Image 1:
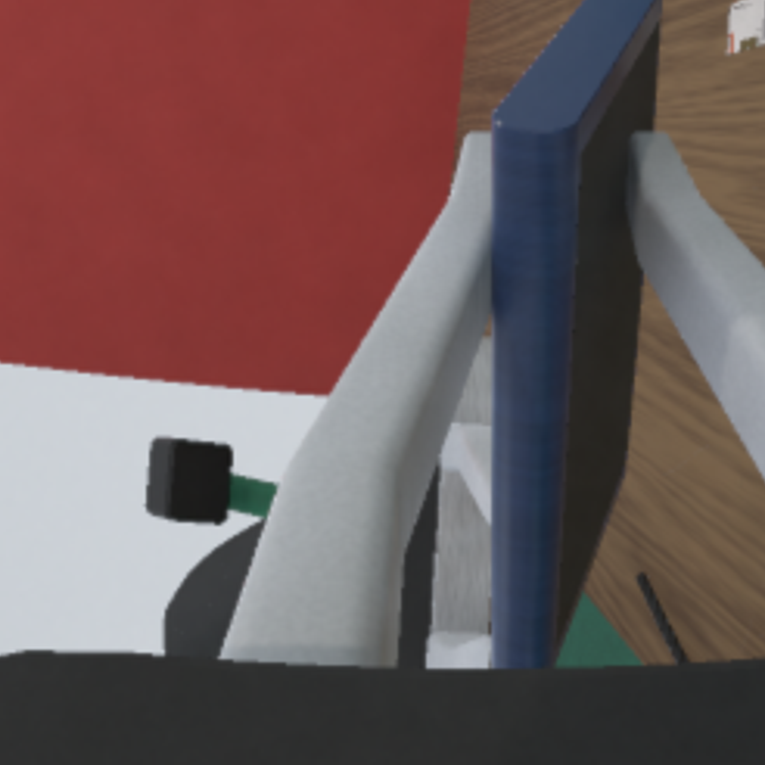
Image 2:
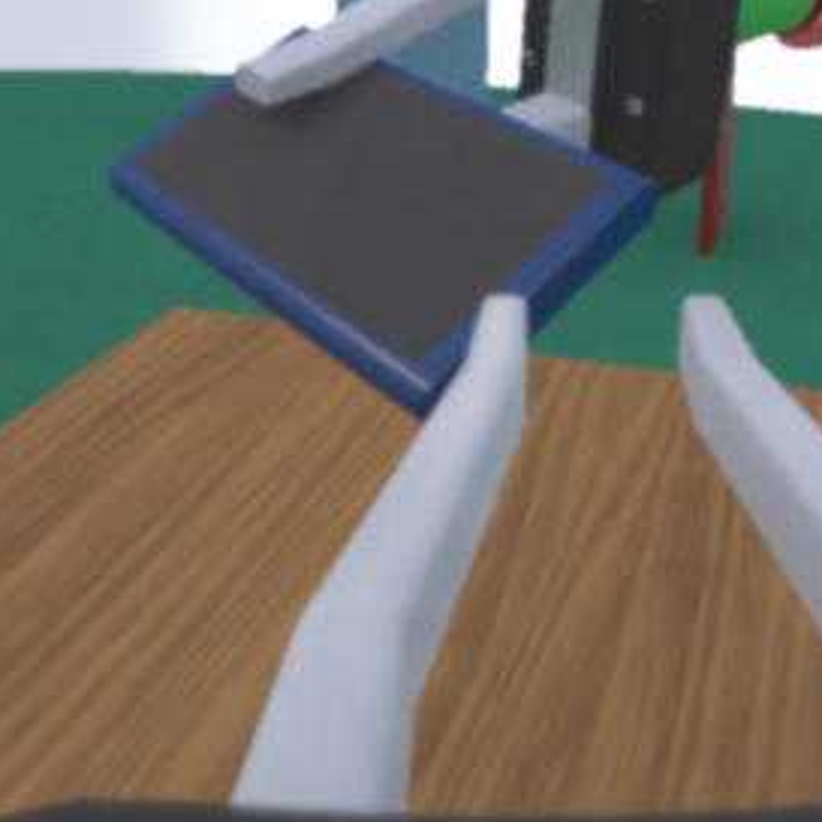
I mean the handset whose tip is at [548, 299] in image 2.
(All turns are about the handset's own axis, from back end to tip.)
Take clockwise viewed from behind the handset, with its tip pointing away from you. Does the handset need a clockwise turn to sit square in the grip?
no
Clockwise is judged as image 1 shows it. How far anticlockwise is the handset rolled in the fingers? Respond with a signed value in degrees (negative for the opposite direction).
-19
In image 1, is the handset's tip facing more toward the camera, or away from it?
away
